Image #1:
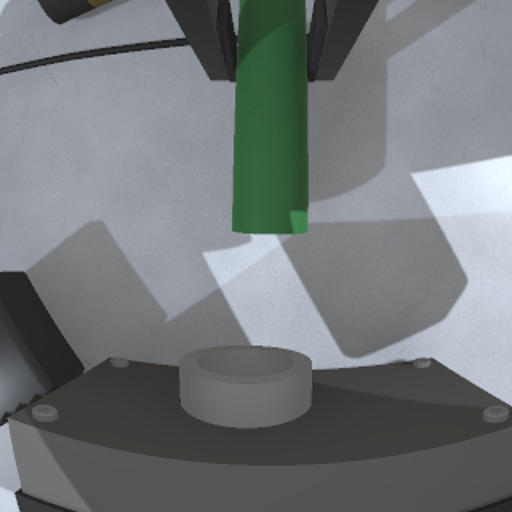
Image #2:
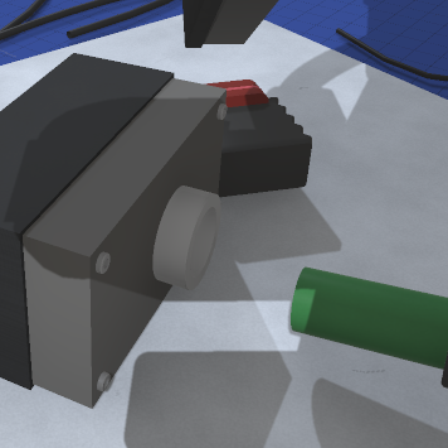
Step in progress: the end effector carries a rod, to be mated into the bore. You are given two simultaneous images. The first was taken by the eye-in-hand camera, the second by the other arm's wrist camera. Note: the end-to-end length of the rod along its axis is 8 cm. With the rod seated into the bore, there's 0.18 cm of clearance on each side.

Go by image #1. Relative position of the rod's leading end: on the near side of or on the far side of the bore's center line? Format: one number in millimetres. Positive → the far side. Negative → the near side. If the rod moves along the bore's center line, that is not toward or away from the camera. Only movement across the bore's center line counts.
5.1
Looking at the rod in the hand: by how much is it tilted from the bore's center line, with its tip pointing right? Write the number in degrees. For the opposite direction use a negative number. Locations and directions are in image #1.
0
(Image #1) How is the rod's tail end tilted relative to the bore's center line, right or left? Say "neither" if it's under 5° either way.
neither
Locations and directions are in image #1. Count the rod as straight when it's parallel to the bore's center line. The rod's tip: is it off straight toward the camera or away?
Away, by 6°.
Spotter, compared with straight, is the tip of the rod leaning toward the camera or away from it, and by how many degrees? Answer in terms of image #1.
Away from the camera, 6°
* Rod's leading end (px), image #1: (270, 231)
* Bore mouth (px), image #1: (245, 361)
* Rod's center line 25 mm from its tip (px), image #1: (271, 128)
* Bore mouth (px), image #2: (203, 242)
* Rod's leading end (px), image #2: (300, 298)
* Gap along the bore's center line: 30.7 mm
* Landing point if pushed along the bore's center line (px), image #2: (196, 266)
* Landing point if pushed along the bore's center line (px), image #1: (270, 355)
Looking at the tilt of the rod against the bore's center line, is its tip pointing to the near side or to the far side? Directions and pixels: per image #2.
Far side
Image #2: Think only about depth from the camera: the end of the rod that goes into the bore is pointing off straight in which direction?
Away from the camera
